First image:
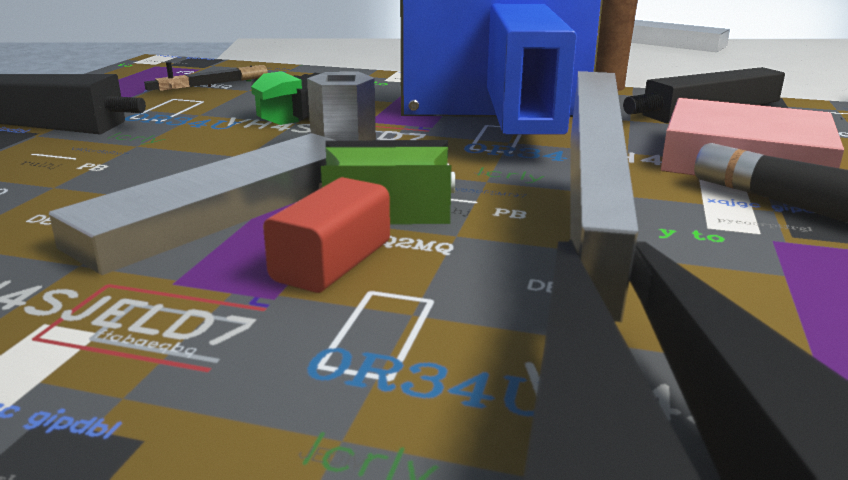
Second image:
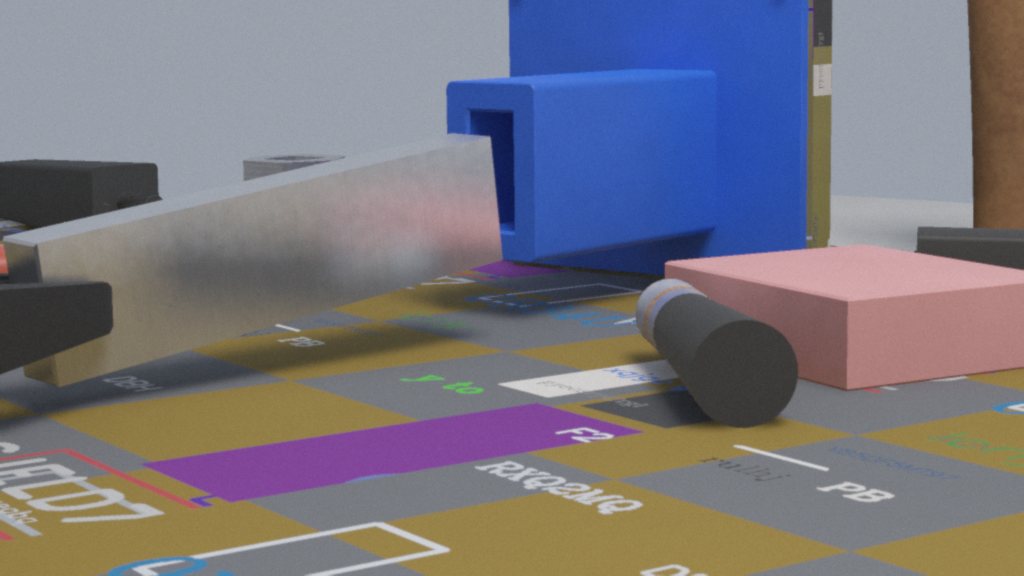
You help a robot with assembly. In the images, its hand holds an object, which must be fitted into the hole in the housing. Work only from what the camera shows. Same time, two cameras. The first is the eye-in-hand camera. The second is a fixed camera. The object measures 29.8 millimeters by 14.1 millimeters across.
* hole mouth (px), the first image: [538, 84]
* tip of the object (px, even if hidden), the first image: [591, 107]
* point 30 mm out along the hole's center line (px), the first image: [549, 102]
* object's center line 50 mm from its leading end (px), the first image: [595, 162]
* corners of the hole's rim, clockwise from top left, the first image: [524, 49], [557, 49], [552, 118], [519, 118]
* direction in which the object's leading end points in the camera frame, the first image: [0.16, -0.53, 0.83]
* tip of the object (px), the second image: [479, 195]
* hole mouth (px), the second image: [490, 171]
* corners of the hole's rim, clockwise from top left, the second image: [467, 111], [511, 112], [512, 232], [469, 228]
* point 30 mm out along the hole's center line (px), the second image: [410, 180]
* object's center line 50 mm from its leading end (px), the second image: [309, 239]
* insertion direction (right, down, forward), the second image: [0.63, -0.12, 0.76]
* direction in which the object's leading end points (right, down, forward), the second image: [0.75, -0.22, 0.62]
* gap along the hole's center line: 26 mm
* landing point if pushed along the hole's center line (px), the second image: [546, 187]
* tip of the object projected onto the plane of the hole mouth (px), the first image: [579, 91]
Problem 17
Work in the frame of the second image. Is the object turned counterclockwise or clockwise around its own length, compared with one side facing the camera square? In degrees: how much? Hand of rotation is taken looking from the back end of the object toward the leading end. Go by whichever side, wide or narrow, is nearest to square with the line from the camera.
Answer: clockwise, 14 deg
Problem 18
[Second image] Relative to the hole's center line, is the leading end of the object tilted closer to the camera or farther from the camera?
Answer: closer
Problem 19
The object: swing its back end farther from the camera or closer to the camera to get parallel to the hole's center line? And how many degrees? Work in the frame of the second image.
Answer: closer, 11 deg
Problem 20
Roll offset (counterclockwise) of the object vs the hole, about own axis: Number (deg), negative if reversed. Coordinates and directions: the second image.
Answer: 0
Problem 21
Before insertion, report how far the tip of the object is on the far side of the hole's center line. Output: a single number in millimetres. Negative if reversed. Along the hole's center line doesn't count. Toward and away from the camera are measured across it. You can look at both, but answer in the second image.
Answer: -17
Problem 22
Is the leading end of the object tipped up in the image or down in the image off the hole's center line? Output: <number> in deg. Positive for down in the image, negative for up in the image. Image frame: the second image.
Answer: -6
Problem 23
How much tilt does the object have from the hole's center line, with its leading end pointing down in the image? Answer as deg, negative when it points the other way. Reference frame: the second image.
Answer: -6
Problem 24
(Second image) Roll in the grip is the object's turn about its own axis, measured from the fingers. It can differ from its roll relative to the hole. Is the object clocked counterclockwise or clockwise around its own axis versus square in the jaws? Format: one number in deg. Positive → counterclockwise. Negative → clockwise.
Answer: 1
